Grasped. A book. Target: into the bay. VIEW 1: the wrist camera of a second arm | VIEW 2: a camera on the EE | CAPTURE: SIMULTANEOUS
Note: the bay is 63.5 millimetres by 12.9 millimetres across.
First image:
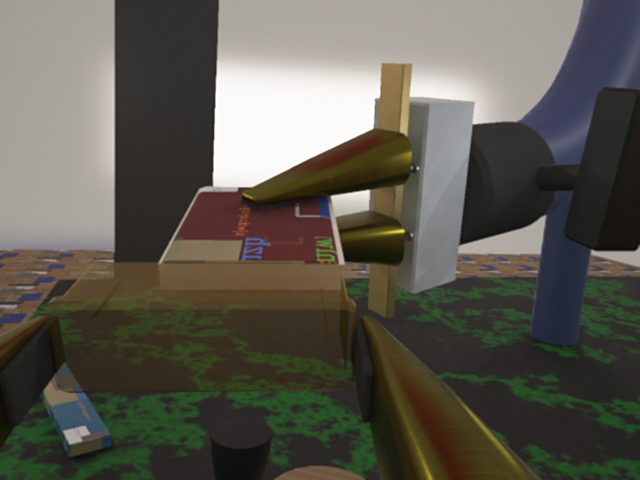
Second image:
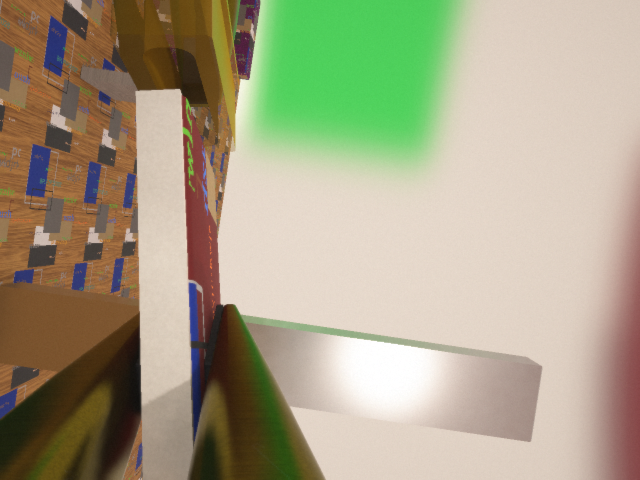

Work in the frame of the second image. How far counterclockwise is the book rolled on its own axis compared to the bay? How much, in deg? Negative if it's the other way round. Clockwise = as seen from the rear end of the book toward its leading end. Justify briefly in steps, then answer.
Across its leading end, its midline runs from (162, 144) to (201, 142)
Matched to the bay, that would run from (162, 144) to (201, 142)
So it's rolled about 0°
So: 0
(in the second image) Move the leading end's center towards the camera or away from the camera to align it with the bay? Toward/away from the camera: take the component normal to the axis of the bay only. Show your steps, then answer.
The second image: leading end at (182, 143), bay at (186, 106)
The first image: leading end at (251, 277), bay at (219, 298)
Let g be the gap along the axis, d the offset away from the second image's camera, and s the offset to the right in the second image
s ≈ -1.2 mm
In the second image it looks 10.1 mm out along the axis: 0.9 g + 0.43 d = 10.1
In the first image it looks 8.0 mm across the axis (right is positive): -0.89 d - 0.45 s = 8.0
Solving: g = 15.2 mm, d = -8.4 mm
So: Away
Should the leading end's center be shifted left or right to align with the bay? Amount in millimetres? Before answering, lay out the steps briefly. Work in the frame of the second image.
Leading end at (182, 143), bay at (186, 106)
Gap along the axis ≈ 15.3 mm
Pushed straight in, it lands at (182, 93)
Its miss has a component of 4.2 px left
Scale that way ≈ 3.53 px/mm
Offset = 4.2 / 3.53 = 1.2 mm
So: Right, 1.2 mm
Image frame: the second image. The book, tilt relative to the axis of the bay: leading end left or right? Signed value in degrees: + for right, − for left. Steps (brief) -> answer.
Leading end at (182, 143)
50 mm back along its center line: (188, 324)
If it were straight, that would be at (180, 324)
The difference has a component of 8.7 px right
At about 3.97 px/mm, that's 8.7 / 3.97 = 2.2 mm
Its rear end leans asin(2.2 / 50) = 3° that way, so its leading end points left
So: -3
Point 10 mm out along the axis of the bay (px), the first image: (223, 284)
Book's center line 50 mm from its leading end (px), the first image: (260, 223)
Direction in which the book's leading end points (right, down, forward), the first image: [0.04, 0.39, -0.92]
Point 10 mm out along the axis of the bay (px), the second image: (186, 137)
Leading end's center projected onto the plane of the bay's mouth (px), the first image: (247, 297)
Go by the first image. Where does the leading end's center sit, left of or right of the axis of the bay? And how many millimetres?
Right, 8.1 mm
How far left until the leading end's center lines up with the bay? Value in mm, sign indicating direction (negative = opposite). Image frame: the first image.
8.1
